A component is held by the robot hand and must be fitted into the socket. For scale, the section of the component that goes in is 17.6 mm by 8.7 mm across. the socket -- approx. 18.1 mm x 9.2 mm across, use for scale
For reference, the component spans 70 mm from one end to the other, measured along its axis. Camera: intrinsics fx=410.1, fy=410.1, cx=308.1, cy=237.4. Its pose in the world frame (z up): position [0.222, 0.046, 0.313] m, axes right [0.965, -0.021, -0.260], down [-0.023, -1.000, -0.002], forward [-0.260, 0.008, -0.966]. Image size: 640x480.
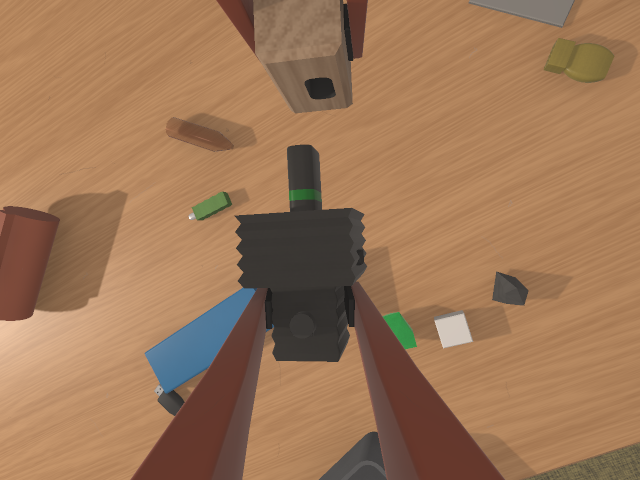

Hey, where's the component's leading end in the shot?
(303,150)
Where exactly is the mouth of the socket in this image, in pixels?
(320,89)
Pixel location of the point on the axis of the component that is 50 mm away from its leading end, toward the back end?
(311,293)
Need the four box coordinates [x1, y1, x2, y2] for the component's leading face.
[287, 144, 318, 154]
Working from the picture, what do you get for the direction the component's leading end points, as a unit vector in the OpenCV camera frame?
[-0.05, -1.00, 0.00]
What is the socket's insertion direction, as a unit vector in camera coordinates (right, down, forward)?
[-0.04, -1.00, 0.04]
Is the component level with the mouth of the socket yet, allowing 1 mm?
no
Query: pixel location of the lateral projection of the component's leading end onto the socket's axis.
(323,147)
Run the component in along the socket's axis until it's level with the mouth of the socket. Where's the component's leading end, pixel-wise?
(301,93)
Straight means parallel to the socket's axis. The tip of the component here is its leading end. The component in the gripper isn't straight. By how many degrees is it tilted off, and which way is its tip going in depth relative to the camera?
3°, tip toward the camera
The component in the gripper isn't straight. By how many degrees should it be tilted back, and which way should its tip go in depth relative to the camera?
3°, tip away from the camera
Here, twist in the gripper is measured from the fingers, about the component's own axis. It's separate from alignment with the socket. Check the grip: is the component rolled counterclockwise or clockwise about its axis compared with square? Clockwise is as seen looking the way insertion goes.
counterclockwise
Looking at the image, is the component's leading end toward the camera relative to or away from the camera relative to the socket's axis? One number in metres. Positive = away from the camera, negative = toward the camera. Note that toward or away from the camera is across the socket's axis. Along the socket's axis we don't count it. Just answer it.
0.0027
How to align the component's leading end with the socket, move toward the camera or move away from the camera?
toward
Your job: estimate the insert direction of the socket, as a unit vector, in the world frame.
[-0.03, 1.00, -0.03]
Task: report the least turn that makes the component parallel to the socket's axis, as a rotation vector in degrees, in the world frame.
[-3, 0, 0]
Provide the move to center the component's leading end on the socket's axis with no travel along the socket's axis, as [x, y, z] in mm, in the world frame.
[7.3, 0.3, 1.0]
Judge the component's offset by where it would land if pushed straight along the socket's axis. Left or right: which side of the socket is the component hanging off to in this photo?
left
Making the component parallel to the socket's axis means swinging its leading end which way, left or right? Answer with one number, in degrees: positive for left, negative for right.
0
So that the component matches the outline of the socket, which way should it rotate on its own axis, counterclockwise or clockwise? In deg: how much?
clockwise, 3°
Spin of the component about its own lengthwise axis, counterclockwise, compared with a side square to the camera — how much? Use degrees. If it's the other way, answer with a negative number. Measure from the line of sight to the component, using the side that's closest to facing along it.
13
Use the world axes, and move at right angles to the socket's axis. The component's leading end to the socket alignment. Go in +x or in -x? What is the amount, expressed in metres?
+x, 0.0073 m
